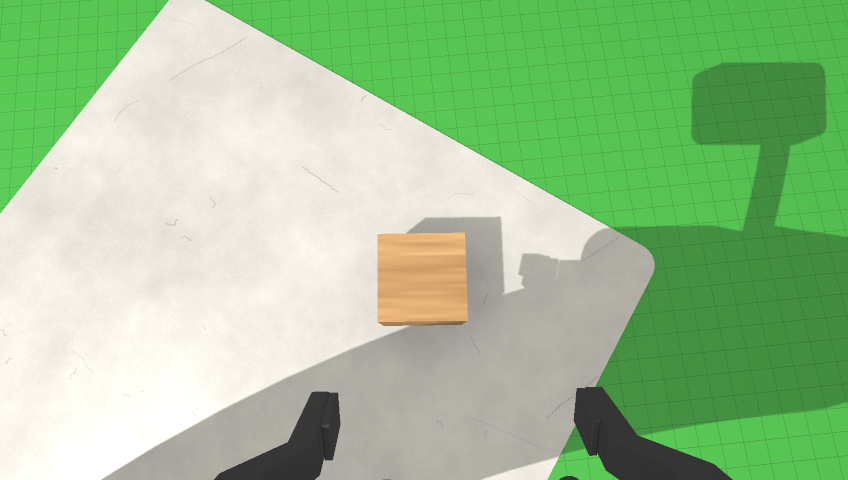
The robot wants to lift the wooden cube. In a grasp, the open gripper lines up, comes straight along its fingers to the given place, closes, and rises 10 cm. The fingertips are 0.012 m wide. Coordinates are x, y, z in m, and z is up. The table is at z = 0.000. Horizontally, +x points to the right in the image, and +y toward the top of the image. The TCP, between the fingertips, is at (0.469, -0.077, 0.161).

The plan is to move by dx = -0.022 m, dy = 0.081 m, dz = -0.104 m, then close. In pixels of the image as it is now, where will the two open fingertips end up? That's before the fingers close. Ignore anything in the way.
(333, 223) and (466, 221)

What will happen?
The fingers miss it, and close on air.
